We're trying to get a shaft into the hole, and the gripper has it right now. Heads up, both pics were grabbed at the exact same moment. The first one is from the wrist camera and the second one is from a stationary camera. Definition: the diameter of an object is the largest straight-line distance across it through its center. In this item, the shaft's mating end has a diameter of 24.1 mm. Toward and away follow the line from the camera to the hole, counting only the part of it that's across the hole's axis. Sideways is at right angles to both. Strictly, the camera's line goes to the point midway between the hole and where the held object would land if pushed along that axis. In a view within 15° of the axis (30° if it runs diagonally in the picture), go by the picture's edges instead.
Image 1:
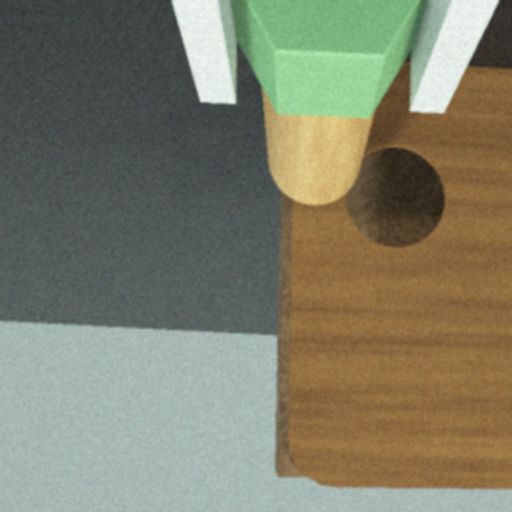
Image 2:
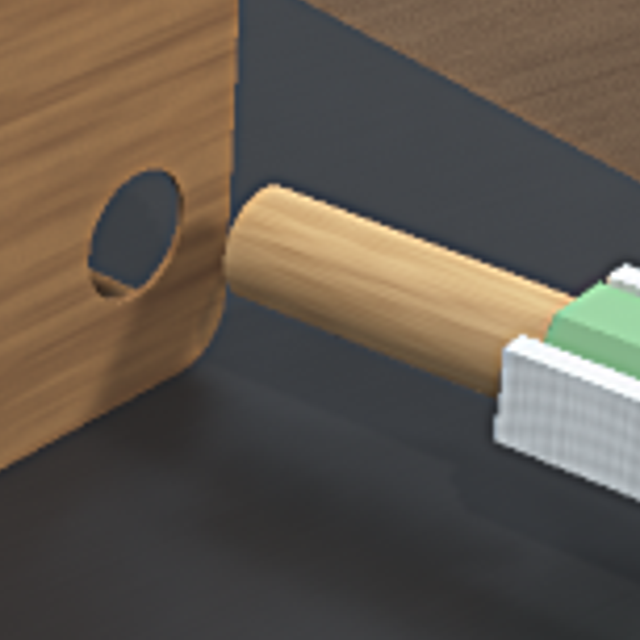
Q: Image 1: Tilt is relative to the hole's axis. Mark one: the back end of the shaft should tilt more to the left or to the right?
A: right
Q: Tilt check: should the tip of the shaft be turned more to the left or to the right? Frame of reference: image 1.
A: left
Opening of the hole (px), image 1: (395,196)
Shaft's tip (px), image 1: (314,159)
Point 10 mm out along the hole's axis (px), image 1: (402,187)
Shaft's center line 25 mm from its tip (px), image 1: (317,128)
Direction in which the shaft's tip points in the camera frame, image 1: [-0.07, 0.00, 1.00]
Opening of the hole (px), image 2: (137,235)
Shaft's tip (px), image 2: (260,241)
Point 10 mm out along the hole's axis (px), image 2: (174,252)
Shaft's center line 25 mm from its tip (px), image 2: (358,279)
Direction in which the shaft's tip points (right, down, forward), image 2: [-0.83, -0.27, 0.48]
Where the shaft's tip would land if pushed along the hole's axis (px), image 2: (214,221)
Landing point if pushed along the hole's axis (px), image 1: (311,172)
